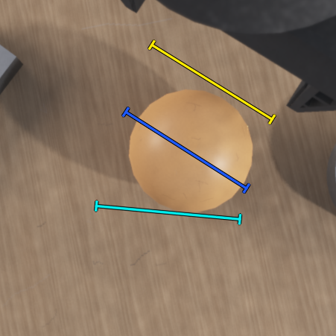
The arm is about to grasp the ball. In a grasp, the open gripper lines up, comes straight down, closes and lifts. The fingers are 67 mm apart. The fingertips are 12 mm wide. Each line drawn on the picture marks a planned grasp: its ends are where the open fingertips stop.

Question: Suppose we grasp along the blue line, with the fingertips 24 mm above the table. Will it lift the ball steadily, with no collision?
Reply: Yes.
